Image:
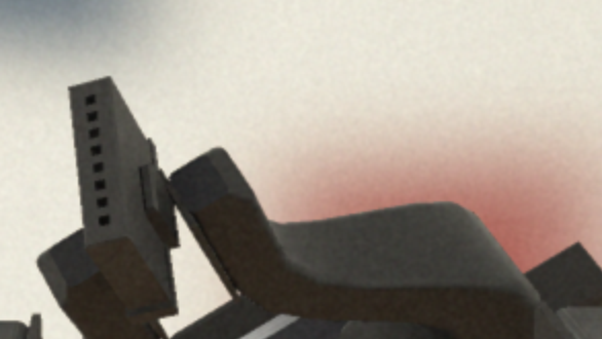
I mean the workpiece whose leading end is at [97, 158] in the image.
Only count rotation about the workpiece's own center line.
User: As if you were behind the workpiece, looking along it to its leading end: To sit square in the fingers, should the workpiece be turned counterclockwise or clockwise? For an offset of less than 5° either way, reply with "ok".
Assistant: clockwise
